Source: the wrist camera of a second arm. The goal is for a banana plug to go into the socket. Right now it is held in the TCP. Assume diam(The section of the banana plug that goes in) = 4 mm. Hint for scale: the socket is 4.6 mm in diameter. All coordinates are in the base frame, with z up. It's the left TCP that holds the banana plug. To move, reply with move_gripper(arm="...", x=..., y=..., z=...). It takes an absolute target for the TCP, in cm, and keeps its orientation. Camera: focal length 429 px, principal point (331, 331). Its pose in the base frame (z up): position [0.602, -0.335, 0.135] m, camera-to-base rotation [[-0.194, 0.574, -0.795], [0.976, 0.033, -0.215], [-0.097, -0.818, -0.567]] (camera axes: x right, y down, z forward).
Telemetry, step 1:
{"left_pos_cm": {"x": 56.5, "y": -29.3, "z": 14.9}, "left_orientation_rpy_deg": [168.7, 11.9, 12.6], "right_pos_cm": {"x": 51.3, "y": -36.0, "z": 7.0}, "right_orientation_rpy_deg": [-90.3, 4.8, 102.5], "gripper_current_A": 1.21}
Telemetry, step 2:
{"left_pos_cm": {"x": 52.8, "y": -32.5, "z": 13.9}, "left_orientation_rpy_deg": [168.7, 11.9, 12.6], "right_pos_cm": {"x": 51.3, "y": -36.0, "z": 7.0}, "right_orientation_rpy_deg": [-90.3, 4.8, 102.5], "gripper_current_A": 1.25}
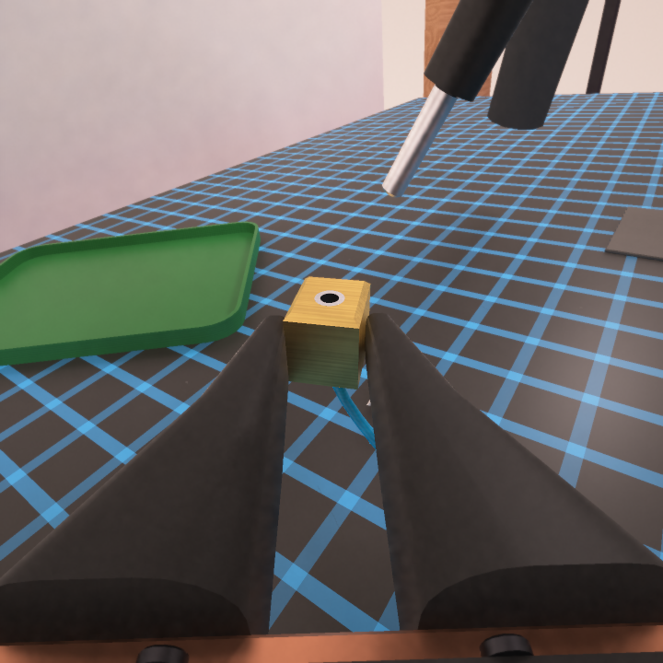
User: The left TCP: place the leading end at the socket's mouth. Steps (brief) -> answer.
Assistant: Now at {"x": 52.8, "y": -32.5, "z": 13.9}
Move by {"x": -1.2, "y": -1.6, "z": -2.9}
x: 52.8 - 1.2 = 51.6
y: -32.5 - 1.6 = -34.1
z: 13.9 - 2.9 = 11.0
So: move_gripper(arm="left", x=51.6, y=-34.1, z=11.0)

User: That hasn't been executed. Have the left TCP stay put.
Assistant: move_gripper(arm="left", x=52.8, y=-32.5, z=13.9)
